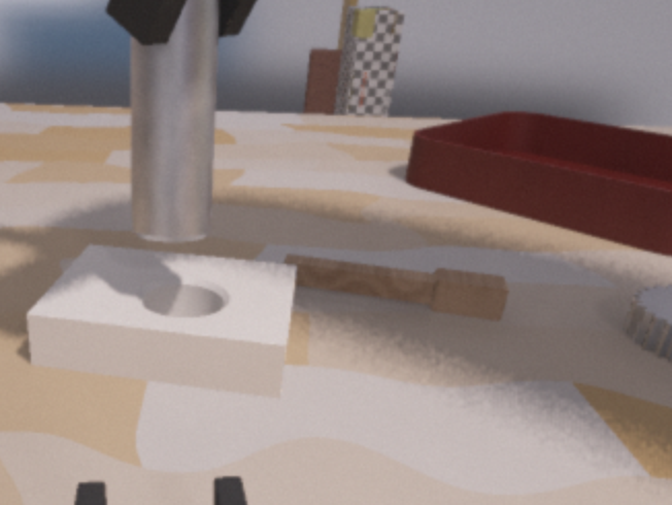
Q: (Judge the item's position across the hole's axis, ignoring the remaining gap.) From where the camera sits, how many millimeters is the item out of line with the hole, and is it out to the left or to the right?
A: 4.5 mm, to the left

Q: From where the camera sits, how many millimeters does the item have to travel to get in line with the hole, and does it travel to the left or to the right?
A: 4.5 mm, to the right

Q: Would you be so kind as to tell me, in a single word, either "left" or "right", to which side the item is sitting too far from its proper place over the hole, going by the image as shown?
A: left

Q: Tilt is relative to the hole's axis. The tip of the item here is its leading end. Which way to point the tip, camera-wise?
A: Away from the camera.

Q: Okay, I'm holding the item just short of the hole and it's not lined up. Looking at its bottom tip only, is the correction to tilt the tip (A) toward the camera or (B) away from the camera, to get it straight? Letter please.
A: B

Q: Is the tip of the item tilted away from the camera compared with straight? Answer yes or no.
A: no
